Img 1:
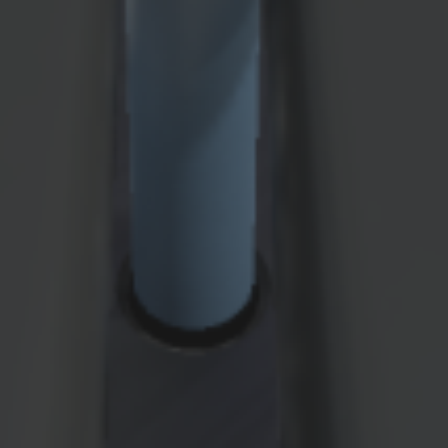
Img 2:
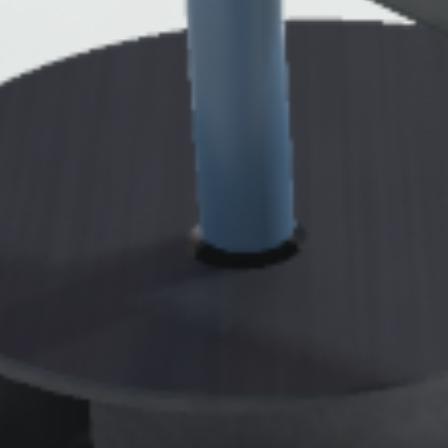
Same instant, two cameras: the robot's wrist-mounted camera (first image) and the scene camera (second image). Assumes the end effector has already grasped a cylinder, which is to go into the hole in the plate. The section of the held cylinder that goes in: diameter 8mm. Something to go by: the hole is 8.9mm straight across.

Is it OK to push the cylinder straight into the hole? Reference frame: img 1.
Yes. It's lined up and straight, so guide it straight in.
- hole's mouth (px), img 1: (193, 286)
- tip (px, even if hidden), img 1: (193, 282)
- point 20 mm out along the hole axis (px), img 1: (193, 90)
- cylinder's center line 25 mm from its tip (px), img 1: (192, 31)
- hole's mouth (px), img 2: (246, 240)
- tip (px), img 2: (247, 233)
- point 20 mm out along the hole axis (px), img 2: (234, 28)
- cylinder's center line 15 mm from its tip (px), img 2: (238, 75)
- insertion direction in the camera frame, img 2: [0.01, 0.90, 0.44]
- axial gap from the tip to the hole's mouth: 0.7 mm
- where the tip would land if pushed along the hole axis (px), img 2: (248, 241)
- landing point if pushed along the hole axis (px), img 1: (193, 288)
